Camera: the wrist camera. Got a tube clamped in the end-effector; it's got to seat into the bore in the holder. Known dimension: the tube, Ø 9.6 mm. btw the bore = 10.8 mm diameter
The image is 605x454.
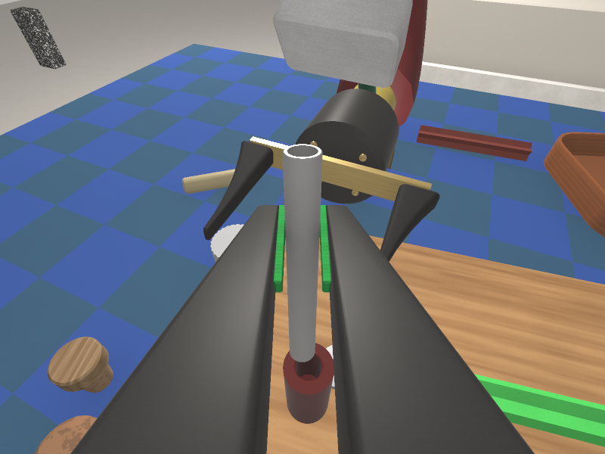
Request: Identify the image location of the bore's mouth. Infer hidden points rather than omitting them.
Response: [308, 366]
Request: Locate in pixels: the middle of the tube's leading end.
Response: [302, 350]
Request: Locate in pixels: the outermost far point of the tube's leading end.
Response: [302, 339]
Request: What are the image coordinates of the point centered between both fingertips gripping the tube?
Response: [302, 209]
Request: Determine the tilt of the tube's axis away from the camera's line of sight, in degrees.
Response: 34°
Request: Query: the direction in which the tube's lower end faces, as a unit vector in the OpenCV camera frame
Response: [0.00, 0.82, 0.57]
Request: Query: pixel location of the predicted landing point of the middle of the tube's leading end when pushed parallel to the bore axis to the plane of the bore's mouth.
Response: [302, 365]
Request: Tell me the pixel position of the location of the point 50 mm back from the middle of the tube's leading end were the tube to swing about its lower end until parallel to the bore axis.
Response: [302, 272]
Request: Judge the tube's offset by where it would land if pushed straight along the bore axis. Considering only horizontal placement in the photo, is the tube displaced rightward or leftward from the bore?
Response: It's displaced leftward.
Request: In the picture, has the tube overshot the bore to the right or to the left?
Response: It has overshot to the left.
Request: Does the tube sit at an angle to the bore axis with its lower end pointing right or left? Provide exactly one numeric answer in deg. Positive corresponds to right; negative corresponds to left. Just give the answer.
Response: 0
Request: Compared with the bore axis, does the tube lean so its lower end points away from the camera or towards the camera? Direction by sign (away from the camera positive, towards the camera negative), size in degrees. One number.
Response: -11
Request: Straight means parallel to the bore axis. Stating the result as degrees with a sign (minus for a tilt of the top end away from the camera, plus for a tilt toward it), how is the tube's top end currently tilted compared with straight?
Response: -11°
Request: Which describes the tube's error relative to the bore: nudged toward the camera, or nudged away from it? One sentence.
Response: It's nudged away from the camera.
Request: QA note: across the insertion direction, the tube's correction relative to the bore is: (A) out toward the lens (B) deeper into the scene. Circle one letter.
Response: A
